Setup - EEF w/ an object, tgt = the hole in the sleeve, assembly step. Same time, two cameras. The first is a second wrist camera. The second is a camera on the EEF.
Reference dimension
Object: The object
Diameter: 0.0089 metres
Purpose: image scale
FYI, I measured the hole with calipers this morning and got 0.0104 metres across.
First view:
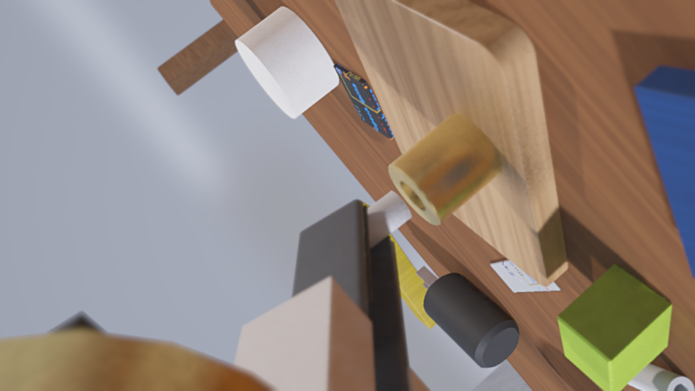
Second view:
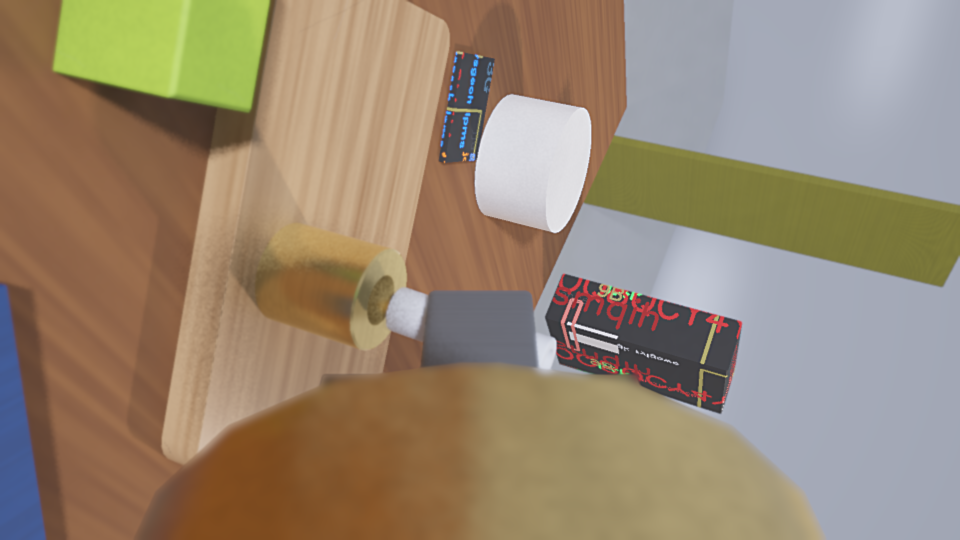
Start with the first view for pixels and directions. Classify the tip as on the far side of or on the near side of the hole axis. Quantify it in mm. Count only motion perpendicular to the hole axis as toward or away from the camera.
near side, 0.5 mm
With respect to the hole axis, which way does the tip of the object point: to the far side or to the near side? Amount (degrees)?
far side, 1 degree
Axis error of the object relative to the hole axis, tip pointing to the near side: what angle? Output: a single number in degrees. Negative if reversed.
-1
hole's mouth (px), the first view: (412, 196)
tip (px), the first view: (401, 204)
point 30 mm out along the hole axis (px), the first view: (326, 268)
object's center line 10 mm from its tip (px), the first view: (371, 226)
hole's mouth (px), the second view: (381, 300)
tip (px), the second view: (397, 308)
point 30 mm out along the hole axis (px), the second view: (520, 343)
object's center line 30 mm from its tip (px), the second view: (539, 358)
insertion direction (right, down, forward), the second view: [-0.90, -0.25, 0.35]
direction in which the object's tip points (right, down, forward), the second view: [-0.90, -0.29, 0.33]
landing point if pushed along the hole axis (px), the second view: (380, 303)
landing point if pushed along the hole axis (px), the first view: (412, 194)
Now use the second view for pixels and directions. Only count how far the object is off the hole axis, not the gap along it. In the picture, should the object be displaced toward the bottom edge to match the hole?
No
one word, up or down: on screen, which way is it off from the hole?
down
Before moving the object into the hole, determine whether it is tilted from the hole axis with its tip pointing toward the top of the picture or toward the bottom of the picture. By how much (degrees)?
up, 2 degrees
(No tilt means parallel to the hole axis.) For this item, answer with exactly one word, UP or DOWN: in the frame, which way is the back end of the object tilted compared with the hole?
DOWN
